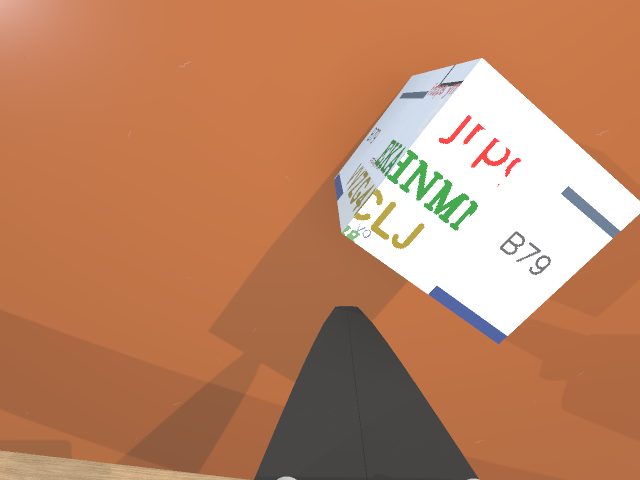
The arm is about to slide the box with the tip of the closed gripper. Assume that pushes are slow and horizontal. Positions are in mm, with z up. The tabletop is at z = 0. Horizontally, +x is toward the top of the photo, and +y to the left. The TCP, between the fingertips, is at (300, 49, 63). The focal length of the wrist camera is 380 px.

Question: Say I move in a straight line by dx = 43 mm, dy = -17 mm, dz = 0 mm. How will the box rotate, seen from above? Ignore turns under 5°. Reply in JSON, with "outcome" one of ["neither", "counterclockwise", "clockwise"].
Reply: {"outcome": "clockwise"}

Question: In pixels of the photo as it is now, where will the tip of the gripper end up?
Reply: (390, 218)

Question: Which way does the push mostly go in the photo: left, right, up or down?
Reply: up

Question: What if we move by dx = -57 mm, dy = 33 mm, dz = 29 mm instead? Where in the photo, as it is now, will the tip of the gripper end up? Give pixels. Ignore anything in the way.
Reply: (270, 462)

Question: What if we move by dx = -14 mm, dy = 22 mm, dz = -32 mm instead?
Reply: (301, 301)

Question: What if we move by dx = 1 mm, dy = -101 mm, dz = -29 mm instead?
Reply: (539, 279)

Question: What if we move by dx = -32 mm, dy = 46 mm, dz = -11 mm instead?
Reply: (251, 354)
